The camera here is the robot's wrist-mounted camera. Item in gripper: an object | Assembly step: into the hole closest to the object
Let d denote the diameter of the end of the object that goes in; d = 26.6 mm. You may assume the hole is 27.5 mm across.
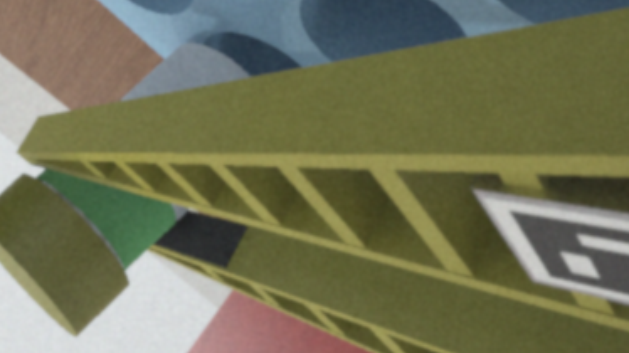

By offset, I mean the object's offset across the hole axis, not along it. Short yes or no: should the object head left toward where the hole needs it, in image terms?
No

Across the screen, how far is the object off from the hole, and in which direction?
5 mm to the left

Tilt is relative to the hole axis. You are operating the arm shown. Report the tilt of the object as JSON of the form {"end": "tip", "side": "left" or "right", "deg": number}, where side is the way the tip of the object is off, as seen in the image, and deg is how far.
{"end": "tip", "side": "right", "deg": 8}

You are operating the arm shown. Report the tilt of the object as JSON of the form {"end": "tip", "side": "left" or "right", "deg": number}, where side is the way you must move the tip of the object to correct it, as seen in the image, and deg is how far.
{"end": "tip", "side": "left", "deg": 8}

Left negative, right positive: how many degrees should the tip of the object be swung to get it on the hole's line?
-8°

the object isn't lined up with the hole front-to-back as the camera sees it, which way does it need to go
forward, toward the camera
